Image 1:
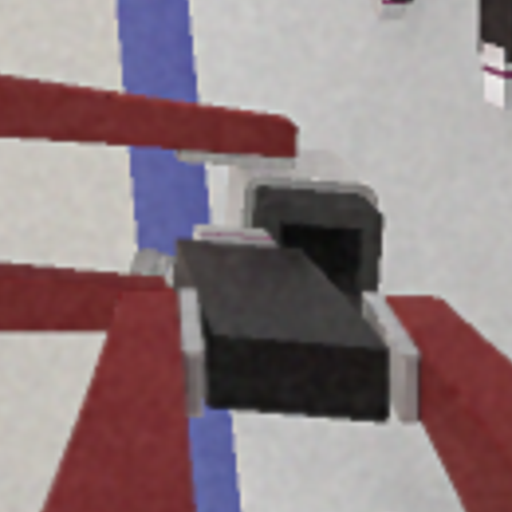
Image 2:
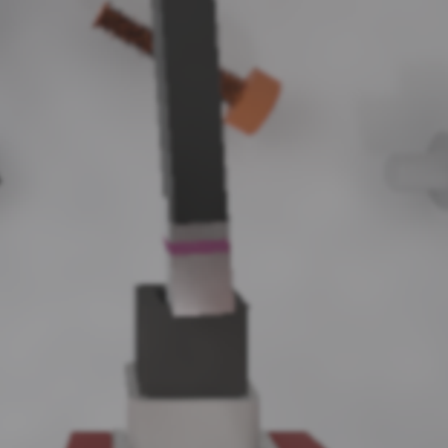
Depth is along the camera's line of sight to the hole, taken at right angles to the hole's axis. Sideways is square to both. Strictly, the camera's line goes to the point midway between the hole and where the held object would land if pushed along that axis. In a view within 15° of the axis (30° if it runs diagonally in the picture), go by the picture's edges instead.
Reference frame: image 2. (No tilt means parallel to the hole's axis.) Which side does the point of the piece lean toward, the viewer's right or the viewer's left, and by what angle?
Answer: The viewer's right, 4°
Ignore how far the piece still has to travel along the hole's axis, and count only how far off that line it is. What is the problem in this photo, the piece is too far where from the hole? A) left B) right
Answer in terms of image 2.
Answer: B
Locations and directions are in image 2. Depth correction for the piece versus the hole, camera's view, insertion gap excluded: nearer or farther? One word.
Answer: farther
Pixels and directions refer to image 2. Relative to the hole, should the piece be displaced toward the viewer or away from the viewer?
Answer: Away from the viewer
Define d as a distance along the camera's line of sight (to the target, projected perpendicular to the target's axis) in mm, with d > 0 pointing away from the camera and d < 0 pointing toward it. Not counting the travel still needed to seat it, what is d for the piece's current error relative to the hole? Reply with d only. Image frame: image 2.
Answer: -13
